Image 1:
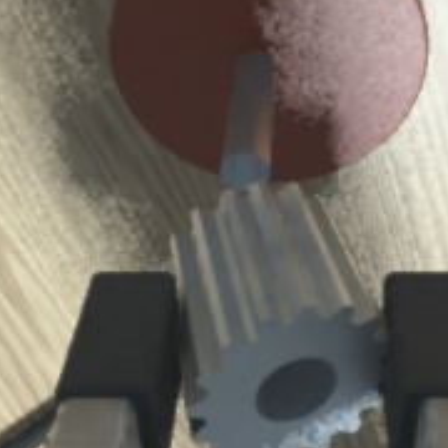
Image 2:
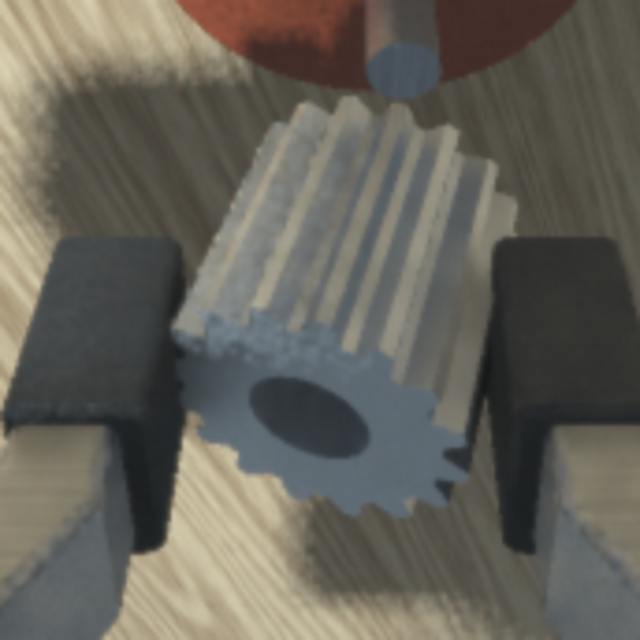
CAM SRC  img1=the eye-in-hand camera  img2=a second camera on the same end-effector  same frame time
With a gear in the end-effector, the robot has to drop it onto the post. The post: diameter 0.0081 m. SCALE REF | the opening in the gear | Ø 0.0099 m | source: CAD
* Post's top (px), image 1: [245, 172]
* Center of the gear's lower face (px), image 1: [253, 254]
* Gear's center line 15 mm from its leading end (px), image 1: [281, 343]
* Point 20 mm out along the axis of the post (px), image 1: [235, 269]
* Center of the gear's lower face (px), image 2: [385, 196]
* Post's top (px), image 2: [403, 71]
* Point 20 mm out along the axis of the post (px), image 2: [411, 225]
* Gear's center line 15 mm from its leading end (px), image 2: [334, 342]
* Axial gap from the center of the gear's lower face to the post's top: 17.1 mm
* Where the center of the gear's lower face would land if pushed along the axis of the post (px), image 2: [382, 69]
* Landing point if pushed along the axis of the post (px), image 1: [259, 173]
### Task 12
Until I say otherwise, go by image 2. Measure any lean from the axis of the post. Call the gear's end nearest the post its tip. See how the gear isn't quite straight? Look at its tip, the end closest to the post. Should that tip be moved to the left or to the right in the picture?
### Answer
Left
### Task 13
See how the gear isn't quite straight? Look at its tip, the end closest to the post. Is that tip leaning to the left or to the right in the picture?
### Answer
Right
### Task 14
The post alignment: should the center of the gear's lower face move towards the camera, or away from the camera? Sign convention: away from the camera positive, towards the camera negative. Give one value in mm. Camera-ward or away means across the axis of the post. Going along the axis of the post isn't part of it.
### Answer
0.4
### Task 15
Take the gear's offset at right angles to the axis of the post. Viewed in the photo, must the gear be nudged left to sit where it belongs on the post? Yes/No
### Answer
No
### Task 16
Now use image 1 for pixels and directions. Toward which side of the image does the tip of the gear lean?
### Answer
Left
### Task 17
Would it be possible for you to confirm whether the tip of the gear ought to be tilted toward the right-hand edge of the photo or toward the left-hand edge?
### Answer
It ought to be tilted toward the right-hand edge.
